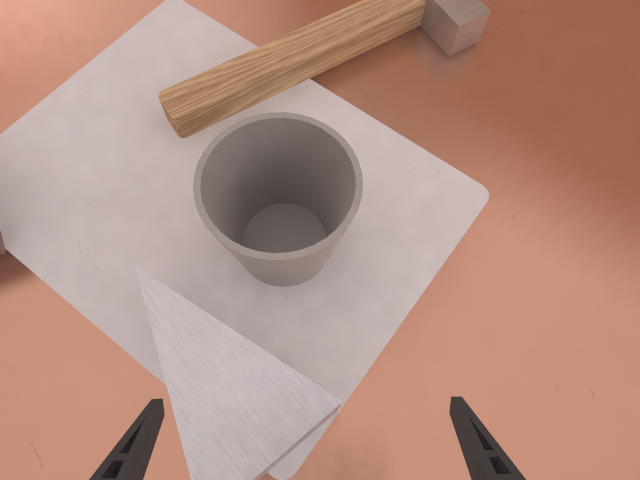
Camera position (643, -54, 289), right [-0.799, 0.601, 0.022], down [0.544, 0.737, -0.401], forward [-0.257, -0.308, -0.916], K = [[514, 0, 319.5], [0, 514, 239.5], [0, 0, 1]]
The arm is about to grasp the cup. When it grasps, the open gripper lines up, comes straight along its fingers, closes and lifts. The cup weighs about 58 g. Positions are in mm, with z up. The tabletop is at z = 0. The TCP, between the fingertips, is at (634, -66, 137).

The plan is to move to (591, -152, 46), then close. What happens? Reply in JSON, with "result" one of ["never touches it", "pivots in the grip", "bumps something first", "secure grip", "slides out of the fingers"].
{"result": "secure grip"}

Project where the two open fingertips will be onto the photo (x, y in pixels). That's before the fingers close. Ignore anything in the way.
(198, 234) and (355, 234)
